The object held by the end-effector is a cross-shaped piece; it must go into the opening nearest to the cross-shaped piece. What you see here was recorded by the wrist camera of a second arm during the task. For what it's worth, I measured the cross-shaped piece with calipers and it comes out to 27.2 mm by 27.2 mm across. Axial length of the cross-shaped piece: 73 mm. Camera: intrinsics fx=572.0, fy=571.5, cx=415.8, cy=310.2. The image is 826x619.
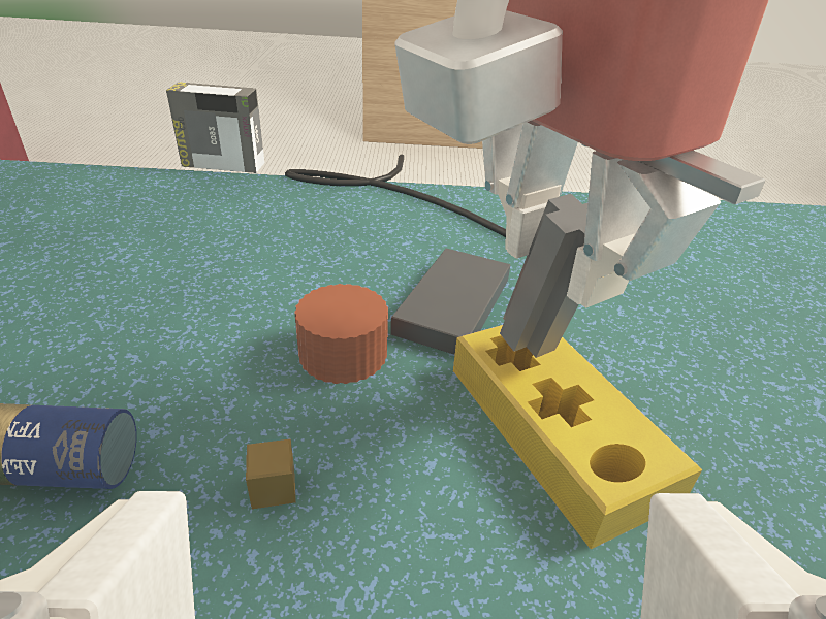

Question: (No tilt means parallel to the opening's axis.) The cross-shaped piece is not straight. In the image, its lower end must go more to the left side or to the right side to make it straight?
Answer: right
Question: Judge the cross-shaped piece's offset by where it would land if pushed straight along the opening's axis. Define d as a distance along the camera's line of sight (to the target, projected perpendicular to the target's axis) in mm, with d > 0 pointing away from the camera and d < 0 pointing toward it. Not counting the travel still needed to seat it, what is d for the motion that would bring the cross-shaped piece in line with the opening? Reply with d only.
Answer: 2.5
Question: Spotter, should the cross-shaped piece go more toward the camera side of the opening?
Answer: No
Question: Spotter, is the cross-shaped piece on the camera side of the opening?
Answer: Yes
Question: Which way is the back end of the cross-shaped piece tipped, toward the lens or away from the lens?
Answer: Toward the lens
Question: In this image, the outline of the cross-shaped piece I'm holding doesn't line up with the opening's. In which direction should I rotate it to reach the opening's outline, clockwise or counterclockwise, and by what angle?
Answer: Clockwise, 4.9°.
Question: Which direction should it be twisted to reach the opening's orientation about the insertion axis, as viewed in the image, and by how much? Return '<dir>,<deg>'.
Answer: clockwise,4.9
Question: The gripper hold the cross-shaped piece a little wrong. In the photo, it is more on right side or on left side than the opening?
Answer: Right side
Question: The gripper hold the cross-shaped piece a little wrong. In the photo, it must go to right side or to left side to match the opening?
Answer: Left side
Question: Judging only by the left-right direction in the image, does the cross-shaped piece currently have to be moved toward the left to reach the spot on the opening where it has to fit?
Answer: Yes
